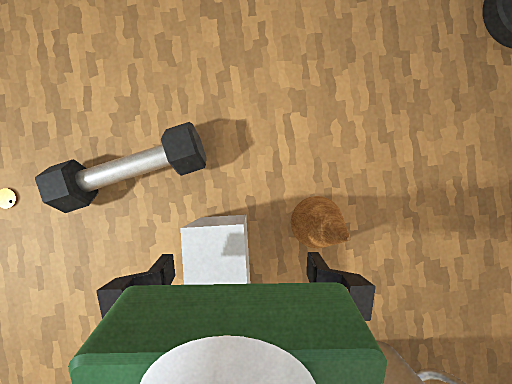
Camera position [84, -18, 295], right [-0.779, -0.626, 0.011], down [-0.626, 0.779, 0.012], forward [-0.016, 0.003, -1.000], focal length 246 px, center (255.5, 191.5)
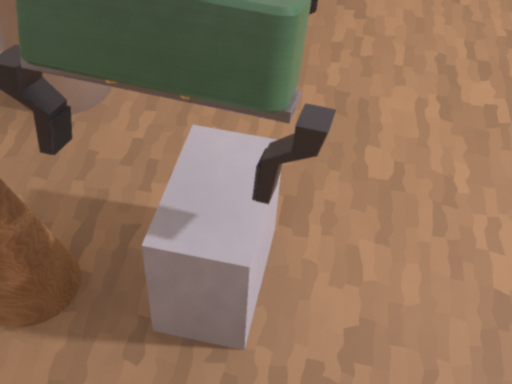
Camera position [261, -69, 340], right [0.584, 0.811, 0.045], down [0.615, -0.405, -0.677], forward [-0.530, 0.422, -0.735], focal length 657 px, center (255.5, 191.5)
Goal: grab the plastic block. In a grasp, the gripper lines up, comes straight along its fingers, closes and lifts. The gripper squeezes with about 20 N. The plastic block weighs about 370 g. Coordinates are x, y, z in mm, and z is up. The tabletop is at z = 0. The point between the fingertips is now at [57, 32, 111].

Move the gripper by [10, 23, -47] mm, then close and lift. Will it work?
Yes

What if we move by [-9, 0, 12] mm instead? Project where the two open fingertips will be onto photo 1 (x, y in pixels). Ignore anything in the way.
[179, 277] and [320, 275]

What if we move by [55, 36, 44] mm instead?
[33, 277] and [208, 274]

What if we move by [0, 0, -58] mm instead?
[193, 246] and [294, 245]

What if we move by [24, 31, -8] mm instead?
[129, 273] and [256, 271]

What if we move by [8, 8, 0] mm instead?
[159, 267] and [291, 265]

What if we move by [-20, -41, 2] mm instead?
[229, 239] and [362, 237]

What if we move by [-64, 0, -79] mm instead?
[245, 279] and [337, 277]

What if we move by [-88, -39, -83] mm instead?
[284, 264] and [374, 262]
